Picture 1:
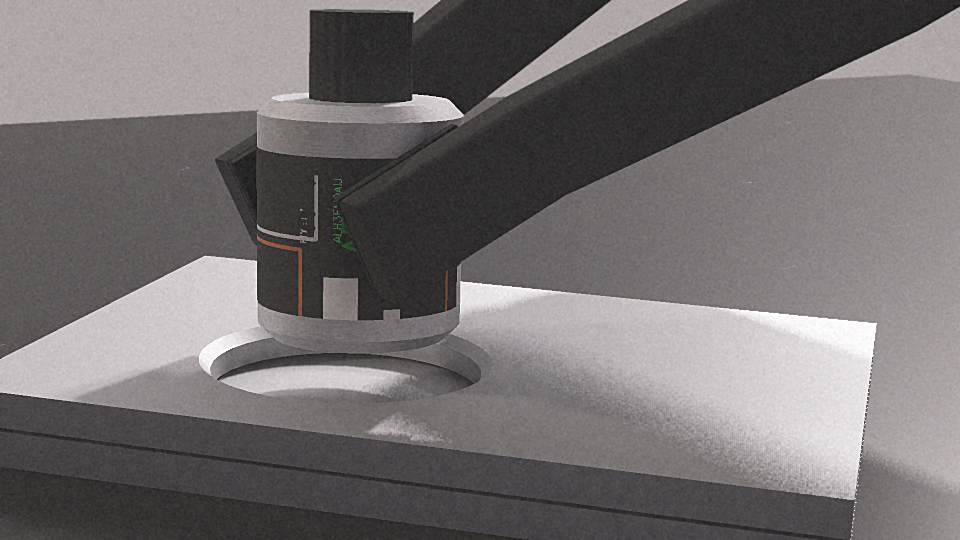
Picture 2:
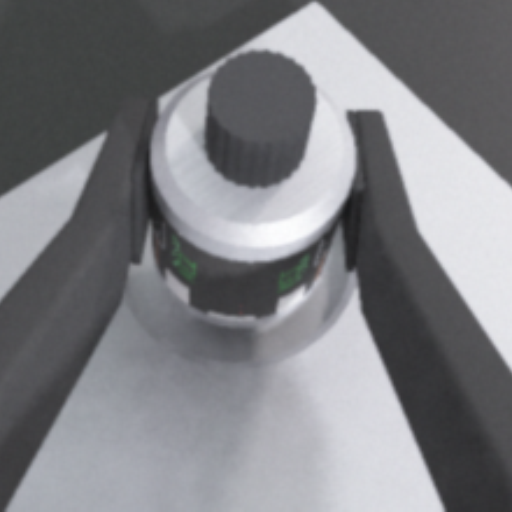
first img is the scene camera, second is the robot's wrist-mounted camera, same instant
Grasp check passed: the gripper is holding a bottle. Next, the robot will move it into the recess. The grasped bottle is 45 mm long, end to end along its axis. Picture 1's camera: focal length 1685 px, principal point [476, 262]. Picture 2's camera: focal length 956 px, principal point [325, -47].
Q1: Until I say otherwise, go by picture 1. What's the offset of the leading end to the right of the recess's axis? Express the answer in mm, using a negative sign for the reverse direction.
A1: 2
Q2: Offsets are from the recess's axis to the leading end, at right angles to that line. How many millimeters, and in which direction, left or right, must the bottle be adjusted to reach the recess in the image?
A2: 2 mm, left
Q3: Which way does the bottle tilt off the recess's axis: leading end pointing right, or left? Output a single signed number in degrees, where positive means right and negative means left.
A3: 1
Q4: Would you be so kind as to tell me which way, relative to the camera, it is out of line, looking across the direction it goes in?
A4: Away from the camera
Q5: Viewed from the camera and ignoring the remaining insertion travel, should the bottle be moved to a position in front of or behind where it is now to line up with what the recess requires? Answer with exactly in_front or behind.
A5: in_front
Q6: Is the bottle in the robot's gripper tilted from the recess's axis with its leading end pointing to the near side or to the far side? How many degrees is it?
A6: 3° to the near side
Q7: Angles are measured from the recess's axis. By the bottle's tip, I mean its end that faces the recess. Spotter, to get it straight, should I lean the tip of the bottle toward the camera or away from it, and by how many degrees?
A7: Away from the camera, 3°
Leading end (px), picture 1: [358, 333]
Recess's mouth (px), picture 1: [346, 358]
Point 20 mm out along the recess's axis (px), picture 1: [349, 219]
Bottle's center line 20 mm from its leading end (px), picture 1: [360, 193]
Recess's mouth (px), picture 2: [240, 241]
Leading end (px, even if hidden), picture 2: [239, 243]
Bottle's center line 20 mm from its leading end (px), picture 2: [248, 186]
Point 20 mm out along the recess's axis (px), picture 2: [241, 183]
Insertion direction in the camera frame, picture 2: [-0.08, 0.67, 0.74]
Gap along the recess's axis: 3 mm
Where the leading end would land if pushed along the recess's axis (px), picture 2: [239, 252]
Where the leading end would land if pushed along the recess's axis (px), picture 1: [358, 356]
